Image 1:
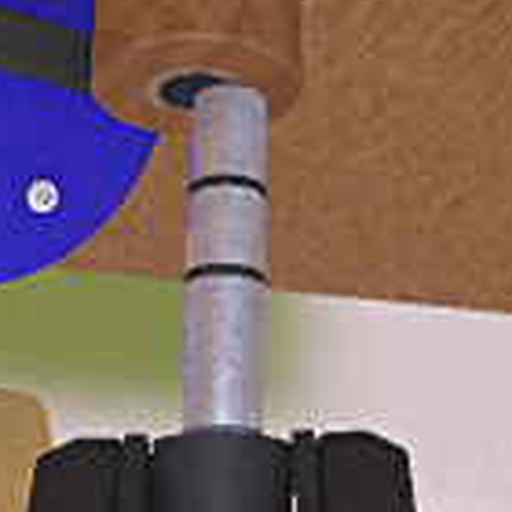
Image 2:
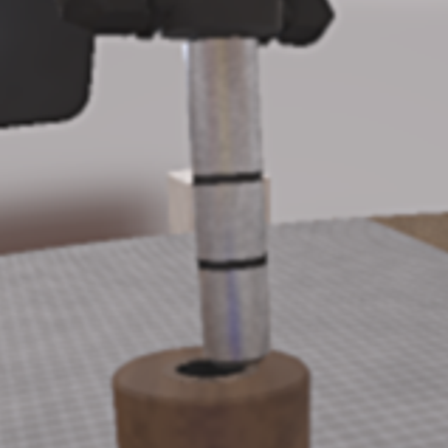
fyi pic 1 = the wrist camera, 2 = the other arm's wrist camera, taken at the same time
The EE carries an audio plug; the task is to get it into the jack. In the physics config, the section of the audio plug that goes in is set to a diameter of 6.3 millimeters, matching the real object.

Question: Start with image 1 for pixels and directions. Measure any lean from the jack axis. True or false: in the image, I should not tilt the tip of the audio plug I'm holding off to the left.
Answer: False
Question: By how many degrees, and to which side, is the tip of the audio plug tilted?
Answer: 2° to the right
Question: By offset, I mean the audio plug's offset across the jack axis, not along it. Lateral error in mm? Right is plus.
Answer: 3 mm
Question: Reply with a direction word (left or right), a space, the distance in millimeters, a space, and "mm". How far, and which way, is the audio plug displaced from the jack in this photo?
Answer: right 3 mm
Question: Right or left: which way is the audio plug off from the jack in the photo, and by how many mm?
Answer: Right, 3 mm
